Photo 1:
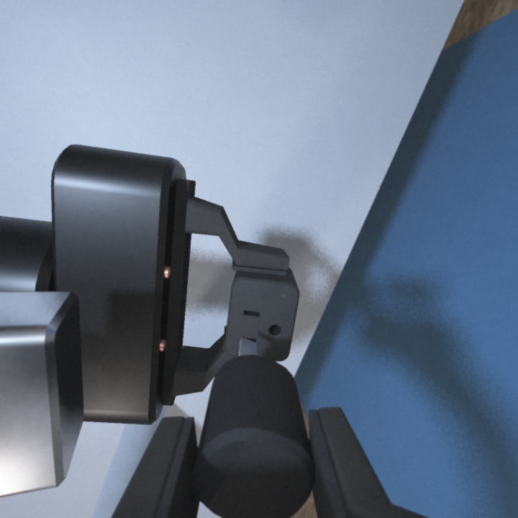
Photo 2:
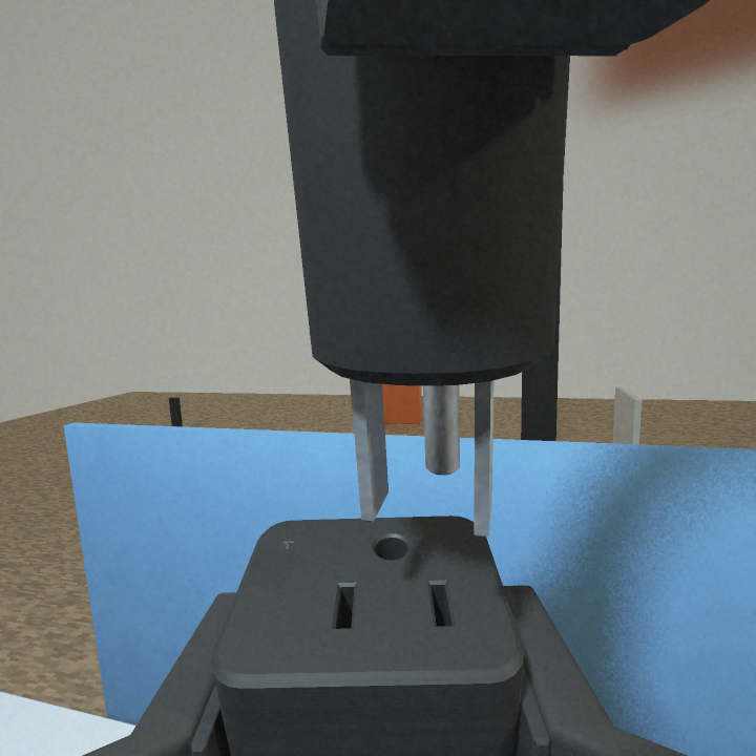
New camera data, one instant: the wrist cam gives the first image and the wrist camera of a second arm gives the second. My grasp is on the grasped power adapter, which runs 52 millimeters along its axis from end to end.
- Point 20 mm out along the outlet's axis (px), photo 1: (261, 353)

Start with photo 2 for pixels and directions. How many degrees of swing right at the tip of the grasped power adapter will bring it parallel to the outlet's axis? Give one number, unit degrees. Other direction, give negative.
-1
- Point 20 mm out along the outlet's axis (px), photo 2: (387, 449)
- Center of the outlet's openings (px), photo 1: (261, 328)
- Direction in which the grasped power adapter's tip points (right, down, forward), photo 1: [-0.02, -0.21, 0.98]
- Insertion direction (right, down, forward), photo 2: [0.04, 0.95, 0.32]
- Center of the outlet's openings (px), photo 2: (392, 574)
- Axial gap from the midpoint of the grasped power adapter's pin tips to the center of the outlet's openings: 15.1 mm
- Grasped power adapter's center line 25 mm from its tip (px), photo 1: (253, 403)

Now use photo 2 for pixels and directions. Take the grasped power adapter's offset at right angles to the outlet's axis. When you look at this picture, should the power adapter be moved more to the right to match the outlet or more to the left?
left

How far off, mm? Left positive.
-6.0 mm

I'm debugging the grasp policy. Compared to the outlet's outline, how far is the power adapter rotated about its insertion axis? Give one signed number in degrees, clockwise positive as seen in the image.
16°

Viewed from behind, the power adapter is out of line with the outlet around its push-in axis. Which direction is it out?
Clockwise
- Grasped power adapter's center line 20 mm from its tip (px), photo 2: (431, 336)

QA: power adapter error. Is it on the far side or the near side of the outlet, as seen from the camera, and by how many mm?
Near side, 1.9 mm

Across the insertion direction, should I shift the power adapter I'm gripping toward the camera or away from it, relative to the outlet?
I should shift it away from the camera.
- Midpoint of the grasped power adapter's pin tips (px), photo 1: (253, 359)
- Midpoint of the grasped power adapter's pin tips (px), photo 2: (435, 490)
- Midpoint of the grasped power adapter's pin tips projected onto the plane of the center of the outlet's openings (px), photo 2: (435, 585)

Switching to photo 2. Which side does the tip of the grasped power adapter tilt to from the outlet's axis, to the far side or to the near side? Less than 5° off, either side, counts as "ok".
ok

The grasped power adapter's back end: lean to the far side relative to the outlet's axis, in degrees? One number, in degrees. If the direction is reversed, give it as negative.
+2
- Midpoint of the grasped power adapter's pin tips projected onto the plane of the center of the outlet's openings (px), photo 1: (254, 340)
